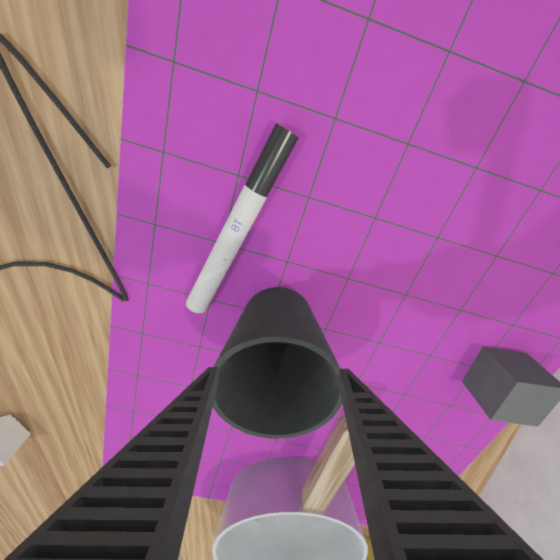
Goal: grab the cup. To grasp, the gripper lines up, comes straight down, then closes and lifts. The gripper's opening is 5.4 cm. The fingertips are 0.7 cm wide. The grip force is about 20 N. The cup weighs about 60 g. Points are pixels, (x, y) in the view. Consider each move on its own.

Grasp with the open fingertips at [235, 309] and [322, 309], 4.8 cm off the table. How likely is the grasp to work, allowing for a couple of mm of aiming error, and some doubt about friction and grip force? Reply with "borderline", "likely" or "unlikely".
unlikely

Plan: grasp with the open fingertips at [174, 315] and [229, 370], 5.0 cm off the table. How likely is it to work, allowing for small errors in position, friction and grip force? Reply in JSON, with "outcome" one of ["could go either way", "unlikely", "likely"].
{"outcome": "unlikely"}
